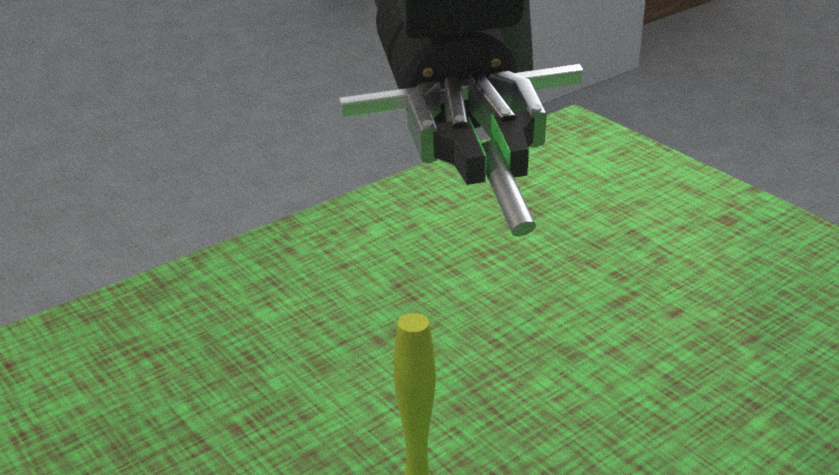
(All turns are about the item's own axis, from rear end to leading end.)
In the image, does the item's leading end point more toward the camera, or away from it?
toward
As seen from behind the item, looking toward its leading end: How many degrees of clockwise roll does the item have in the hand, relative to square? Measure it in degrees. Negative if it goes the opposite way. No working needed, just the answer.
15
